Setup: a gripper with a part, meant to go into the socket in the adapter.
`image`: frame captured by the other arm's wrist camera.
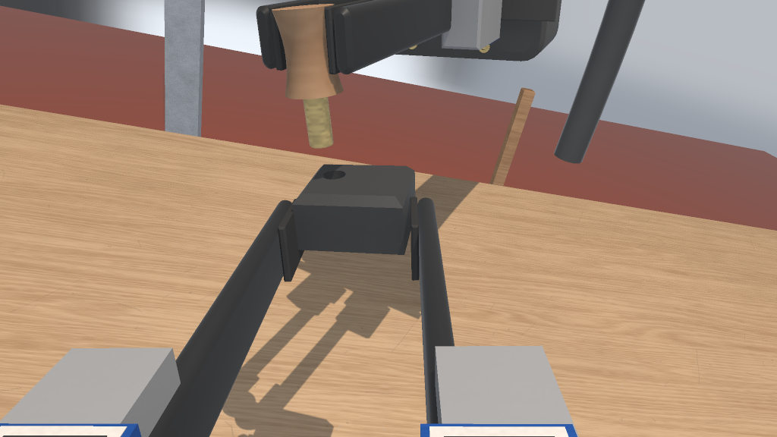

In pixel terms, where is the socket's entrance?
(334, 174)
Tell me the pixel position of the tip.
(321, 144)
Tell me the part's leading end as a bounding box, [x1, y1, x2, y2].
[309, 141, 333, 148]
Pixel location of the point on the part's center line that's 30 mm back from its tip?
(306, 31)
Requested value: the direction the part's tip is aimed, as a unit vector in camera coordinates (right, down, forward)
[0.07, 0.90, 0.43]
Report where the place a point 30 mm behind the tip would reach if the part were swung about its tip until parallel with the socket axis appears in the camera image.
(309, 31)
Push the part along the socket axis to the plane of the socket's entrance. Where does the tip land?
(325, 178)
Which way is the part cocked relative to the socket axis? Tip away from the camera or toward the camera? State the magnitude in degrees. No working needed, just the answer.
Toward, 1°
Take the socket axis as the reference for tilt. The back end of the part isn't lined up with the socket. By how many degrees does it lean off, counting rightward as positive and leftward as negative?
-2°
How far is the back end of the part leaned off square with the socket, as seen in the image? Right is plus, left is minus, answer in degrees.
-2°
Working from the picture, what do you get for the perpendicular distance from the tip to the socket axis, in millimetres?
3 mm
